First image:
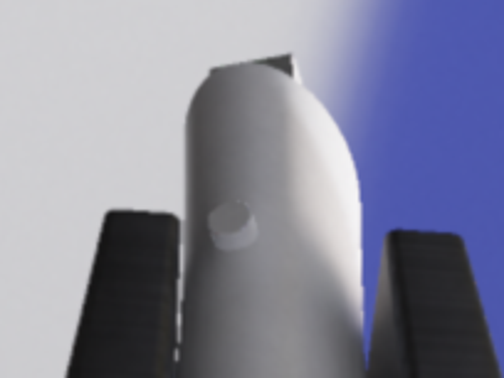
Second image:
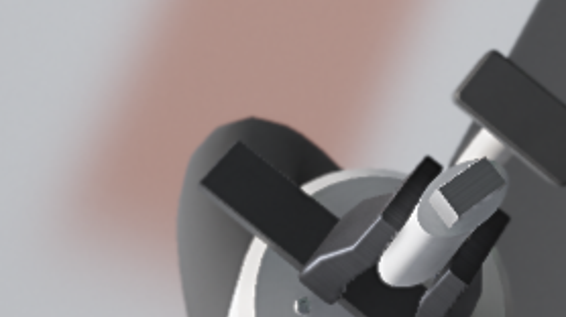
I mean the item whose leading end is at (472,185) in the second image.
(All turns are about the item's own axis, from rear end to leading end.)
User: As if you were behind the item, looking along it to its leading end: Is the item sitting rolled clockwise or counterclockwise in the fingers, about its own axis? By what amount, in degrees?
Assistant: counterclockwise, 17°
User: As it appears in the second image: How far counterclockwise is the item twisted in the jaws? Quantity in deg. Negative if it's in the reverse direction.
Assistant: -17
